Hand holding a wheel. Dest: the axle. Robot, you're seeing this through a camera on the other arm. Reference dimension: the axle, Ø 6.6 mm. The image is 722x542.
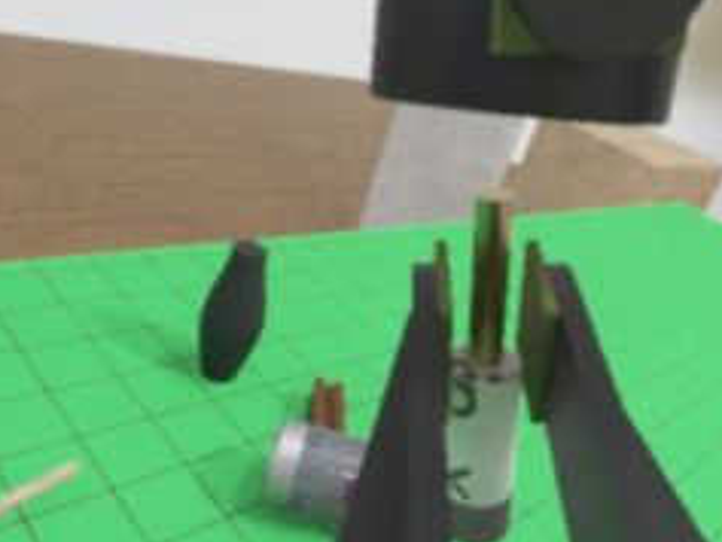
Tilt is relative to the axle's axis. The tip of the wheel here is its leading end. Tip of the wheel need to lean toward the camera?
No
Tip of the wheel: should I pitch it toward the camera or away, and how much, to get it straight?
Away, 9°
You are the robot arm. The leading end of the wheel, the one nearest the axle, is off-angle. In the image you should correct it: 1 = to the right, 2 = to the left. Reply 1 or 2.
1
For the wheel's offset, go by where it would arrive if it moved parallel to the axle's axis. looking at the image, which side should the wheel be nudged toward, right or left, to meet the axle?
left
